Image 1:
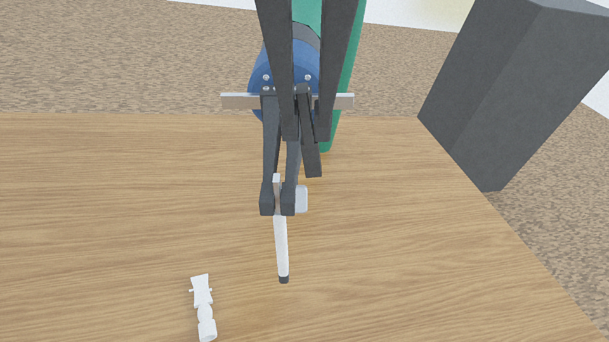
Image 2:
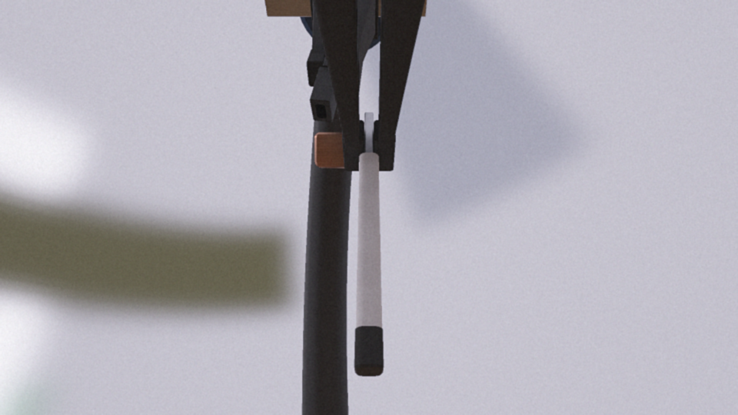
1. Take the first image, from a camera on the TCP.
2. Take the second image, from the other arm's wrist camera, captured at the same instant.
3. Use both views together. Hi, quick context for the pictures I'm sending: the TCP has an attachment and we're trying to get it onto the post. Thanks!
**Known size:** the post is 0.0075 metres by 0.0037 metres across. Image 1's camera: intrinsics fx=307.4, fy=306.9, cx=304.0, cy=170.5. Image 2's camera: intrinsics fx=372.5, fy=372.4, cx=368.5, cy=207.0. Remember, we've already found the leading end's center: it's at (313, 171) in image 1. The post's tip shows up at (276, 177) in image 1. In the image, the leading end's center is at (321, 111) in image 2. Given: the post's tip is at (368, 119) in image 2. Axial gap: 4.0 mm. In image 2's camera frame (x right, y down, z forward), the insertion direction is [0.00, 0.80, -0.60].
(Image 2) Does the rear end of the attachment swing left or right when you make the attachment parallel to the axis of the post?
Left

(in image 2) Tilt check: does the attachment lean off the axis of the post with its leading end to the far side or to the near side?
Far side

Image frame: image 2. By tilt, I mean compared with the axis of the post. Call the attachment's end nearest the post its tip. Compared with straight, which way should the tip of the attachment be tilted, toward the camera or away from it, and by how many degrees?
Toward the camera, 7°

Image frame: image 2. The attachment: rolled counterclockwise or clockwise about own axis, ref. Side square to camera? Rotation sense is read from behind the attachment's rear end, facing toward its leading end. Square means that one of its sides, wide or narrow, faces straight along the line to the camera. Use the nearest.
Clockwise
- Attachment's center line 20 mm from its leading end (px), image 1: (309, 138)
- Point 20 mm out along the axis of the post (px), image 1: (274, 147)
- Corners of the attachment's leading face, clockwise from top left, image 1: (305, 165), (321, 164), (322, 177), (305, 178)
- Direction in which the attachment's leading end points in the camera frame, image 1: [0.14, 0.83, 0.55]
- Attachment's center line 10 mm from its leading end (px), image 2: (325, 94)
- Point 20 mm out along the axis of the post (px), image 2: (368, 89)
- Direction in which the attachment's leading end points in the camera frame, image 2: [-0.14, 0.86, -0.50]
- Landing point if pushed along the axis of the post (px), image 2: (320, 117)
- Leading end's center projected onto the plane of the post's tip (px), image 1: (313, 177)
